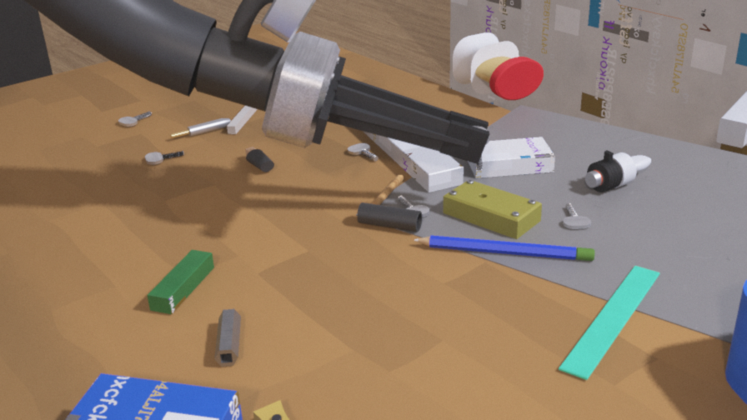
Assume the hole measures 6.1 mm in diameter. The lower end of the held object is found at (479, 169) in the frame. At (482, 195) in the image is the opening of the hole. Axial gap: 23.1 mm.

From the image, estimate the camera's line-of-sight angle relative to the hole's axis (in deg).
62

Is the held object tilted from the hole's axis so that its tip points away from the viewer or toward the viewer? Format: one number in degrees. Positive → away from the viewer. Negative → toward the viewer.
-4

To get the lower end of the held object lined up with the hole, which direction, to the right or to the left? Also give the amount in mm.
2.5 mm right

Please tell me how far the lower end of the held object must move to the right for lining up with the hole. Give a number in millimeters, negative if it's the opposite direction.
2.5

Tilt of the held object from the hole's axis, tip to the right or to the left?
Right

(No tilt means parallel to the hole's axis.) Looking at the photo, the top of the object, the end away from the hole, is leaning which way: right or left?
left

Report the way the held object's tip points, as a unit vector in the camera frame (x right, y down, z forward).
[0.14, 0.90, 0.41]

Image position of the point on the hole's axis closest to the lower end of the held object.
(483, 168)

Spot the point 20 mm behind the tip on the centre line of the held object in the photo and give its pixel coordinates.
(477, 144)
